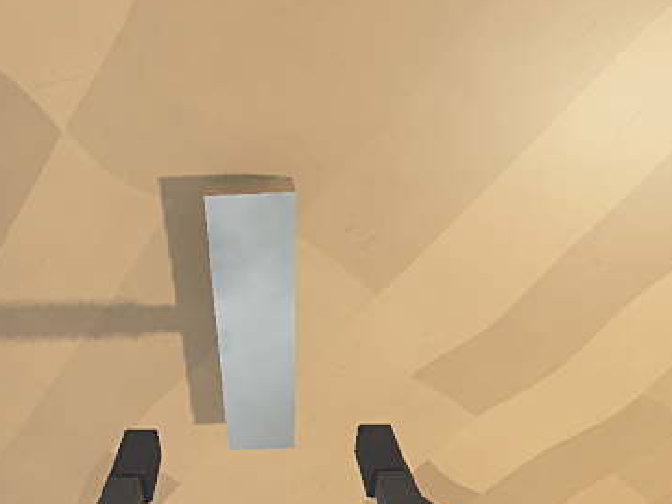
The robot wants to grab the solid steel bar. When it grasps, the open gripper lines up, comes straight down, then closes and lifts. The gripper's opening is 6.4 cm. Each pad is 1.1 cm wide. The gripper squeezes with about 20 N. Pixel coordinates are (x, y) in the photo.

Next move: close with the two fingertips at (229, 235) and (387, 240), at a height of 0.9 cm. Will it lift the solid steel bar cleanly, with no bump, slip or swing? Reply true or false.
false
